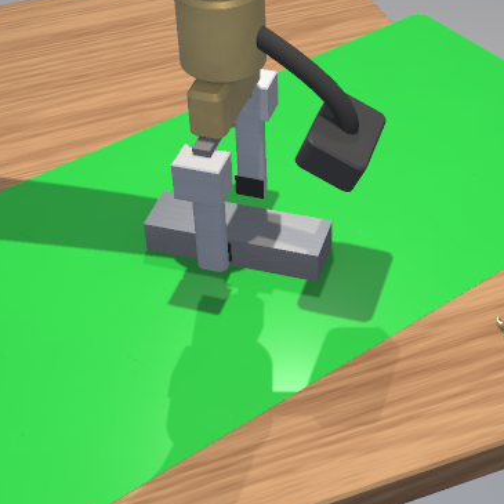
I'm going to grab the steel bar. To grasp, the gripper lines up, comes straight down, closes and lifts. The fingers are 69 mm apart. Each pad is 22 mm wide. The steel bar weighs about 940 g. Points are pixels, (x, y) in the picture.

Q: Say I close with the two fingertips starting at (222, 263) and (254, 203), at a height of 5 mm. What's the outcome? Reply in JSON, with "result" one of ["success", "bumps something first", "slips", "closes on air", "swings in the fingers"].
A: {"result": "success"}
